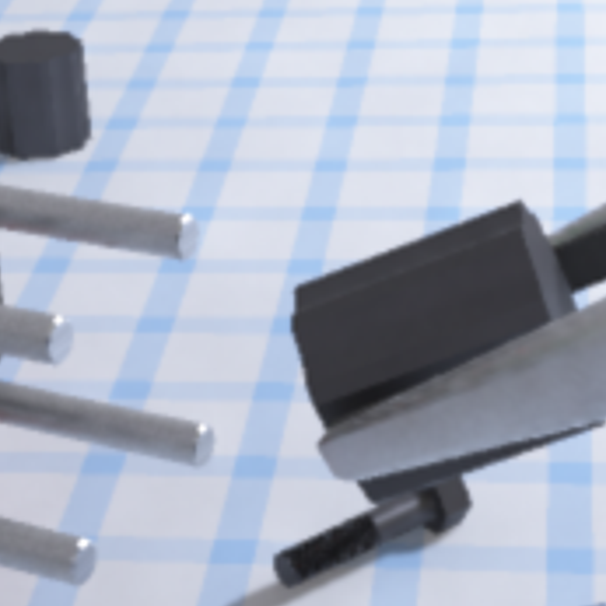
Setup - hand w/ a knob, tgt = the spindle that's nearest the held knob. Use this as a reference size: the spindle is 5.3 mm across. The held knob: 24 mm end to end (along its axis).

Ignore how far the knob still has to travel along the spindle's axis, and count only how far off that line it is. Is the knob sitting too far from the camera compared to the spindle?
Yes
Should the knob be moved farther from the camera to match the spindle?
No
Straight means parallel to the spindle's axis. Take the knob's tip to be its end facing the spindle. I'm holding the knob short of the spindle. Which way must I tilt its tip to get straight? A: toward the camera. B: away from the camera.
B
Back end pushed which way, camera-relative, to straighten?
Toward the camera.
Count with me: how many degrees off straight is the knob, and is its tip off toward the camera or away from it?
8 degrees, toward the camera.
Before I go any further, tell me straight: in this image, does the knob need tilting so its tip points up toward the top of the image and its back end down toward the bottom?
Yes
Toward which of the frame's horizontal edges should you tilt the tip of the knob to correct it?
Toward the top edge
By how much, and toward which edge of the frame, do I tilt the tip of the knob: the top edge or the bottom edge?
31° toward the top edge
